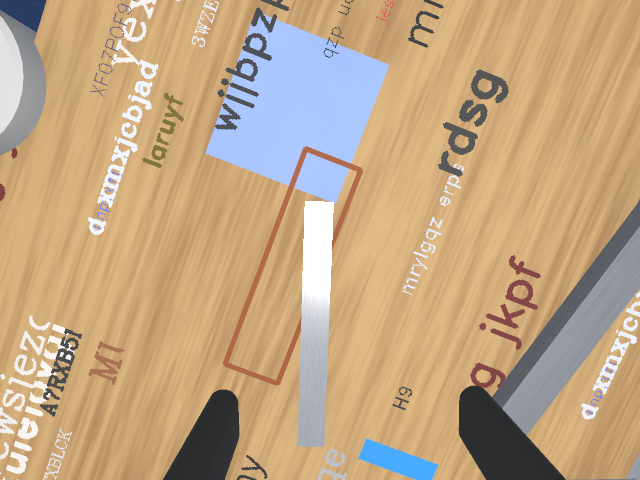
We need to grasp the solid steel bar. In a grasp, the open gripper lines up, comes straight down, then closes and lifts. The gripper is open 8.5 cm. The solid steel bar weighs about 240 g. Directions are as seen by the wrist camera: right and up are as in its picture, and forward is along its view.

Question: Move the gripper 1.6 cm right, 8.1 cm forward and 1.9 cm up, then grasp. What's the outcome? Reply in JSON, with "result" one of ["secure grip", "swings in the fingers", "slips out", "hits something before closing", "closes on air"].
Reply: {"result": "secure grip"}
